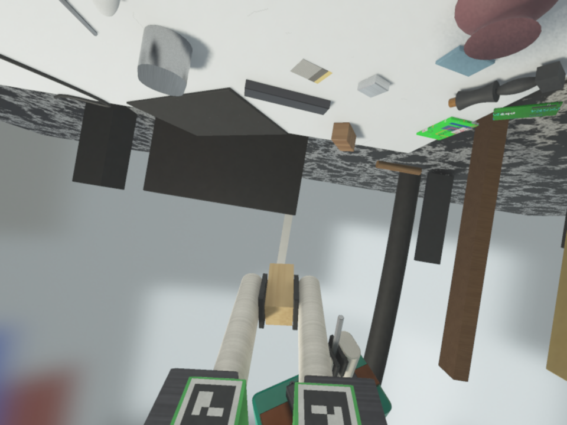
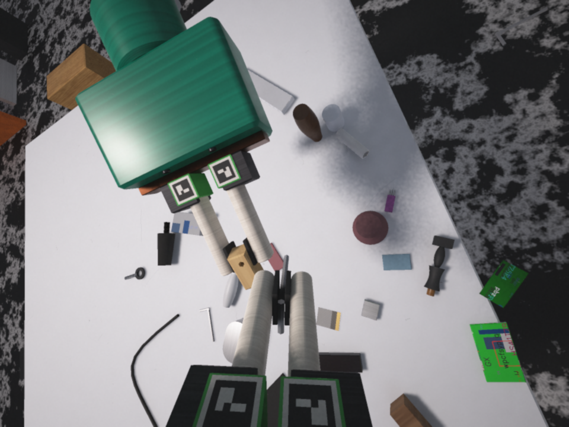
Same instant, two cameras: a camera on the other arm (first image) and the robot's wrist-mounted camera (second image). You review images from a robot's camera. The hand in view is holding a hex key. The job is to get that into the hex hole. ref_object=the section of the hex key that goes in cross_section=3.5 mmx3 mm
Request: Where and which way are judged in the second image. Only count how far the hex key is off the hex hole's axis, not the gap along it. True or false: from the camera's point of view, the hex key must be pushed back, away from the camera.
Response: True
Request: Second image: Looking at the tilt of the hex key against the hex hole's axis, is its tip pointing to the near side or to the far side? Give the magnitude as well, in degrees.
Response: 2° to the far side
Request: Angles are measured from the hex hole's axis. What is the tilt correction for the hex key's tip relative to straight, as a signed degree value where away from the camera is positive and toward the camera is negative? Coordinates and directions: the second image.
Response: -2°
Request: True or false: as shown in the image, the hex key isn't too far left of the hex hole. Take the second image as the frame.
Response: True
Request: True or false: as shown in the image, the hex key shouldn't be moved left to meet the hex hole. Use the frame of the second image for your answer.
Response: False
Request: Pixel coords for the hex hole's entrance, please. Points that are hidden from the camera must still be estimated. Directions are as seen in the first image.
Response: [281, 314]
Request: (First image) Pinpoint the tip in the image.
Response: [341, 317]
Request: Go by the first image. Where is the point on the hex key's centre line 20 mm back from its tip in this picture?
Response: [336, 338]
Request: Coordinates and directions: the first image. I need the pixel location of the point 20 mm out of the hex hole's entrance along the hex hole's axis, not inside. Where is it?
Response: [281, 335]
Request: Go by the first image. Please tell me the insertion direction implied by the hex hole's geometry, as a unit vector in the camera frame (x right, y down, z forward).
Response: [0.01, -0.82, -0.57]
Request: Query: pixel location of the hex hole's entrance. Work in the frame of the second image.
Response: [241, 264]
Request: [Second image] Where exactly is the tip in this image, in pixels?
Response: [286, 256]
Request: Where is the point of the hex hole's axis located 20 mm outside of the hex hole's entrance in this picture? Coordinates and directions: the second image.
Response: [234, 283]
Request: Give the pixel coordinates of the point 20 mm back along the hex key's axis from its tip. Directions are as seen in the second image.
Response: [284, 274]
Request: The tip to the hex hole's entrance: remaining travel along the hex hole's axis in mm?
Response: 5.1 mm
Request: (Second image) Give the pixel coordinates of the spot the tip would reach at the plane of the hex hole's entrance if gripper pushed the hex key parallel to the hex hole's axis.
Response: [286, 252]
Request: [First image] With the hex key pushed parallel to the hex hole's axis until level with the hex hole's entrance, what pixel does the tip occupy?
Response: [342, 311]
